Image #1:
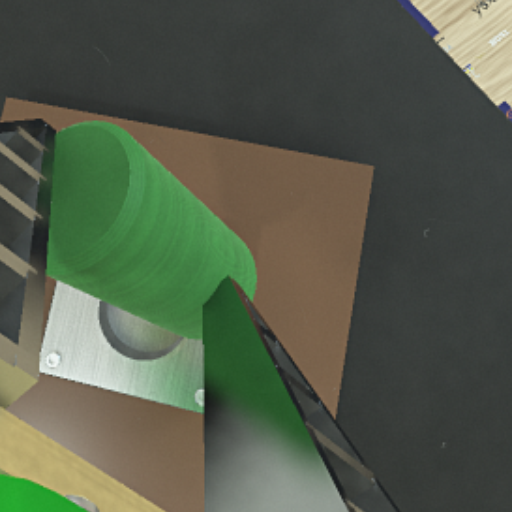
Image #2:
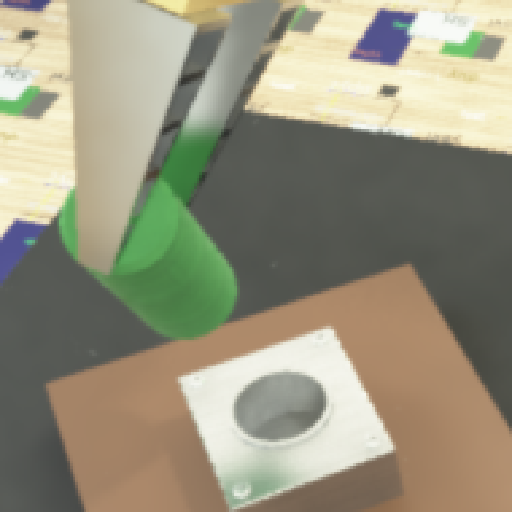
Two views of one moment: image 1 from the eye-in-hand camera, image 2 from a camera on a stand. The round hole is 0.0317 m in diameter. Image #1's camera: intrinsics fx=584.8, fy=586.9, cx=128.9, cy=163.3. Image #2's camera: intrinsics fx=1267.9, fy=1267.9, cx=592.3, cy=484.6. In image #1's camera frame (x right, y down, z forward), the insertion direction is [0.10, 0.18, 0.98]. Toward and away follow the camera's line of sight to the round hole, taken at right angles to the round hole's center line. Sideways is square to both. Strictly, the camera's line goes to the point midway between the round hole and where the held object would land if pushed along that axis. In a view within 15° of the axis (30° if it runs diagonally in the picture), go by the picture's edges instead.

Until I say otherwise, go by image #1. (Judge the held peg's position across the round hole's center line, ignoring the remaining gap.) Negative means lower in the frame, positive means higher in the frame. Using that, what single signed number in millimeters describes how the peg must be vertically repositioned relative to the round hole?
-11.4 mm

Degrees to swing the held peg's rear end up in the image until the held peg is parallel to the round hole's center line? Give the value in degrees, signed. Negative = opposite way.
-16

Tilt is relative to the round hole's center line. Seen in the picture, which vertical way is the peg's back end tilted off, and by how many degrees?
Up, 16°

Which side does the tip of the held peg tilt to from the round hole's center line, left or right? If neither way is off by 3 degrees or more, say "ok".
Right

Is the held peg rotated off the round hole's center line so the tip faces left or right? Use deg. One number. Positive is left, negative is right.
-23

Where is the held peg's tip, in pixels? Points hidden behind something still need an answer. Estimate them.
[203, 282]

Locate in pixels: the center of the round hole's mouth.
[143, 313]

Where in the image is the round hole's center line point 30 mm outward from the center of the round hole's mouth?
[135, 320]

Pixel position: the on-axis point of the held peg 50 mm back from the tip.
[111, 219]

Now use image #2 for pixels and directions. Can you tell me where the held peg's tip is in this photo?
[188, 293]

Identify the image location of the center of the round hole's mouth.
[280, 405]

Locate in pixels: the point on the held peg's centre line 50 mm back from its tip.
[136, 237]

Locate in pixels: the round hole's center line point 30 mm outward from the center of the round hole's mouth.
[261, 343]

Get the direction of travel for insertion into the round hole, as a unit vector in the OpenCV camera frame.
[0.01, 0.61, 0.79]

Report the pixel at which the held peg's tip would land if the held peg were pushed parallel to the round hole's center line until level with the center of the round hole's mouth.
[221, 387]

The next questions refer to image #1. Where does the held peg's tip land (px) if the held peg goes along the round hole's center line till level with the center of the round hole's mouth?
[201, 279]

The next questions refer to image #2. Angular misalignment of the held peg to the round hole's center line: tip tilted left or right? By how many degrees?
Right, 9 degrees
